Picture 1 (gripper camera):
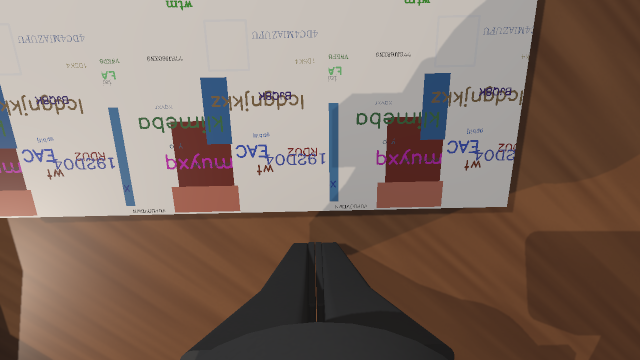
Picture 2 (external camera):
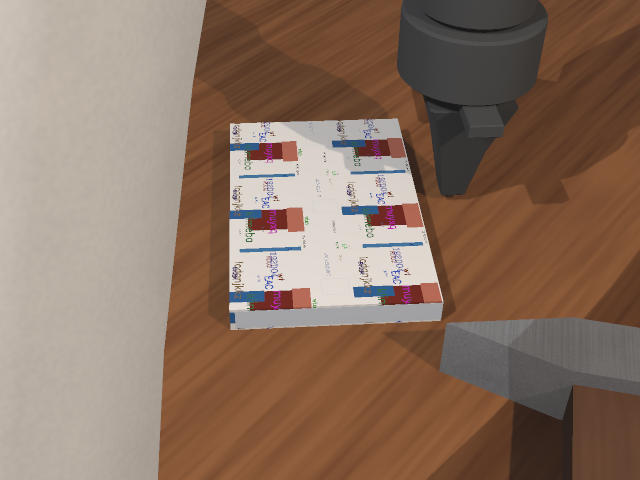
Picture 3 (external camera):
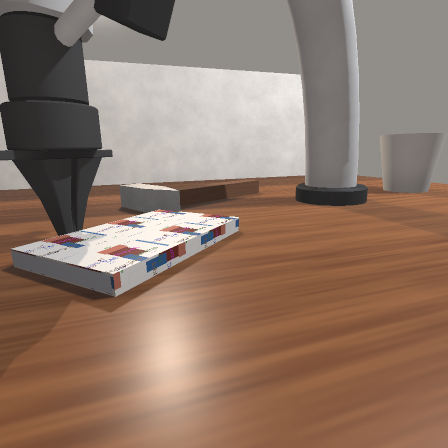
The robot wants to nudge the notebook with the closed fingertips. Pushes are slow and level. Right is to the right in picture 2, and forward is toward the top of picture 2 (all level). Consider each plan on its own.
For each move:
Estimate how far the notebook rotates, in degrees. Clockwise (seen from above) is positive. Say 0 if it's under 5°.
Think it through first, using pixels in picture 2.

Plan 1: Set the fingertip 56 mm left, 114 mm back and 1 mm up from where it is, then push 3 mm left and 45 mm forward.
Center of mass: [324, 211]
Path: [338, 363] to [329, 283]
Looking along the push, its line passes 1 mm left of the center of mass.
That leaves almost no lever to turn it.
Answer: 0

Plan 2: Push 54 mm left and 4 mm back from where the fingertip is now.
Center of mass: [324, 211]
Path: [450, 188] to [337, 191]
Looking along the push, its line passes 16 mm right of the center of mass.
Pushing on the right turns it counterclockwise.
Answer: -12

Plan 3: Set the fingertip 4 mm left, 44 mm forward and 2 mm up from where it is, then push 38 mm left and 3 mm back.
Center of mass: [324, 211]
Path: [434, 133] to [361, 135]
Looking along the push, its line passes 60 mm right of the center of mass.
Pushing on the right turns it counterclockwise.
Answer: -13

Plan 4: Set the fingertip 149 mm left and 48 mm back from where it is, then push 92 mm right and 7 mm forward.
Center of mass: [324, 211]
Path: [124, 249] to [332, 241]
Looking along the push, its line passes 21 mm right of the center of mass.
Pushing on the right turns it counterclockwise.
Answer: -21

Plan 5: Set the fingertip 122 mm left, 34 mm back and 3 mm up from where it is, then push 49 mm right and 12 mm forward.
Center of mass: [324, 211]
Path: [189, 225] to [298, 210]
Looking along the push, its line passes 2 mm left of the center of mass.
That leaves almost no lever to turn it.
Answer: 0

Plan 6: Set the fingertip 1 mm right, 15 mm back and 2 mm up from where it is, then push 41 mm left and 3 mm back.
Center of mass: [324, 211]
Path: [455, 204] to [368, 207]
Looking along the push, its line passes 1 mm right of the center of mass.
That leaves almost no lever to turn it.
Answer: 0
